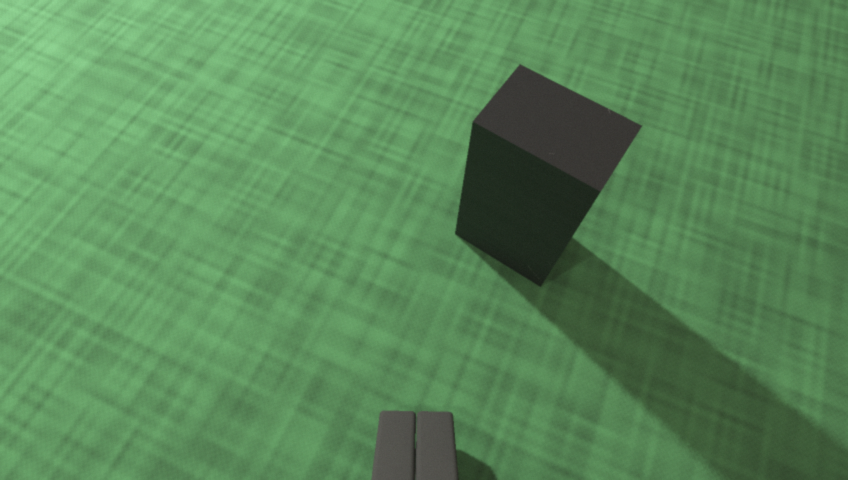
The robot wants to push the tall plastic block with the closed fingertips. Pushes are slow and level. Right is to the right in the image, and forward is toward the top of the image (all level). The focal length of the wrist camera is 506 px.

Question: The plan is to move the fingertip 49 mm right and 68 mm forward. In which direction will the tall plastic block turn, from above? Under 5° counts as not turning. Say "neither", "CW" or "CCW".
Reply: CCW
